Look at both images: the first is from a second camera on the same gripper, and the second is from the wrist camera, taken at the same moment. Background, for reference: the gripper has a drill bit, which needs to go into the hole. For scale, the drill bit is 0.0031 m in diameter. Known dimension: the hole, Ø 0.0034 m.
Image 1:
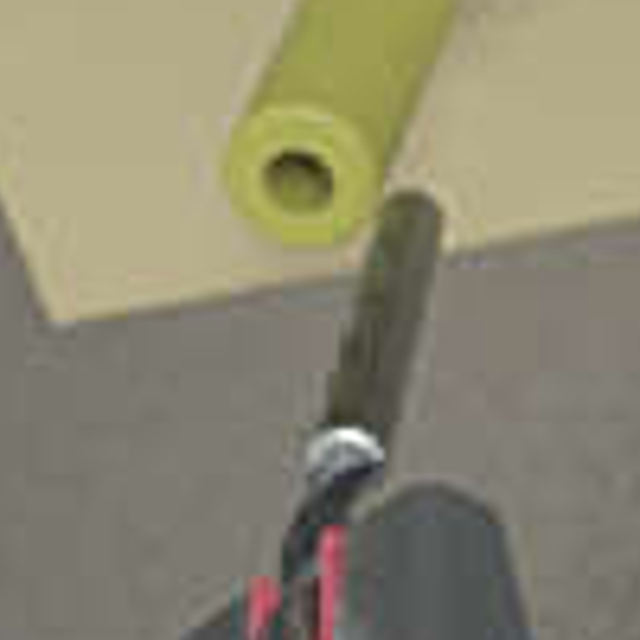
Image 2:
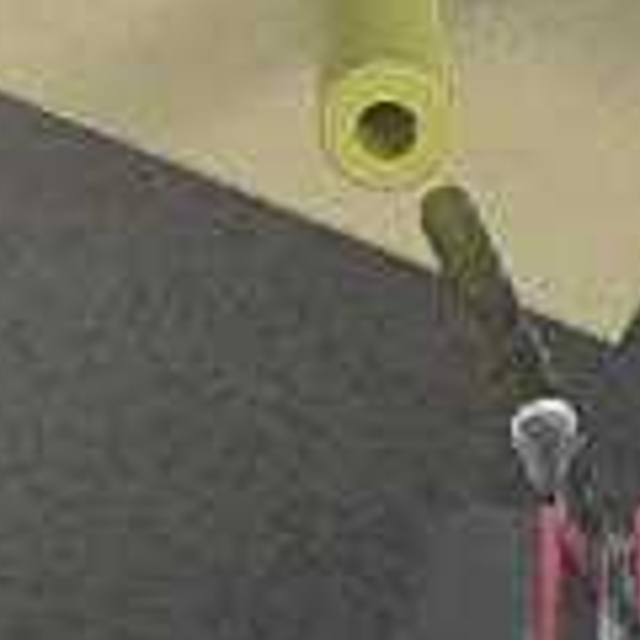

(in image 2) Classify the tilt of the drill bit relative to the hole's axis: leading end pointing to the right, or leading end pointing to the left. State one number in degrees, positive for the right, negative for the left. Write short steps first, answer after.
Leading end at (445, 209)
30 mm back along its center line: (578, 507)
If it were straight, that would be at (485, 520)
The difference has a component of 93.7 px to the right
At about 22.56 px/mm, that's 93.7 / 22.56 = 4.2 mm
Its back end leans asin(4.2 / 30) = 8° that way, so its leading end points to the left
Final answer: -8

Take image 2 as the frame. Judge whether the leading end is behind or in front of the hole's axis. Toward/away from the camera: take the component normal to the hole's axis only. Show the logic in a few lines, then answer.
Image 2: leading end at (445, 209), hole at (387, 130)
Image 1: leading end at (411, 218), hole at (298, 182)
Let g be the gap along the axis, d the offset away from image 2's camera, and s the offset to the right in image 2
s ≈ 2.6 mm
In image 2 it looks 4.4 mm out along the axis: 0.43 g + 0.9 d - 0.02 s = 4.4
In image 1 it looks 5.3 mm across the axis (right is positive): 0.95 d + 0.3 s = 5.3
Solving: g = 0.4 mm, d = 4.8 mm
Final answer: behind
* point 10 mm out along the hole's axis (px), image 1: (245, 297)
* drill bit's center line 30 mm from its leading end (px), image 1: (323, 552)
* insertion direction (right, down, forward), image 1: [0.22, -0.63, 0.75]
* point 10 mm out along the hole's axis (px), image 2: (395, 218)
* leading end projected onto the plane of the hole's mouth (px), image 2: (444, 206)
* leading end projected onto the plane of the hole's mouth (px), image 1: (412, 215)
